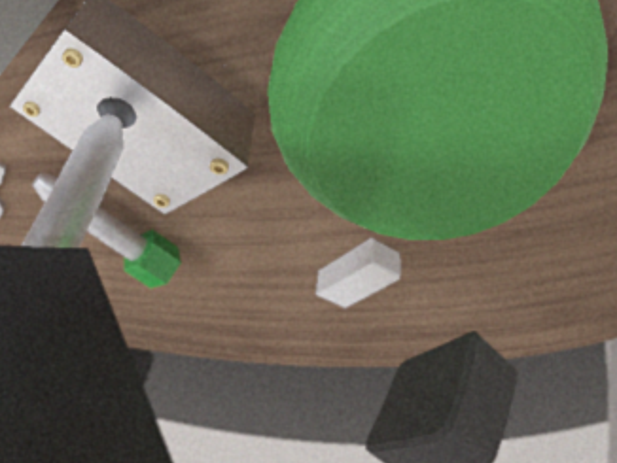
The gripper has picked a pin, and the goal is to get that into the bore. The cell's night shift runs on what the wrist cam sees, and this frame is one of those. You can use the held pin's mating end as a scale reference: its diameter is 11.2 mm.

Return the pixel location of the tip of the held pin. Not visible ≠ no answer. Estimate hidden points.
[111, 123]

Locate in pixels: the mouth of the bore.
[116, 113]

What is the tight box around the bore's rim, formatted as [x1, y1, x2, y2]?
[96, 96, 136, 128]

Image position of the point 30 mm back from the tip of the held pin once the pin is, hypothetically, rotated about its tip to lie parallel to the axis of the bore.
[66, 215]

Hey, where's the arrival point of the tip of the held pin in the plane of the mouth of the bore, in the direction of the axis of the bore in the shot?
[117, 110]

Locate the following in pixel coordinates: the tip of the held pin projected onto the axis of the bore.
[110, 125]
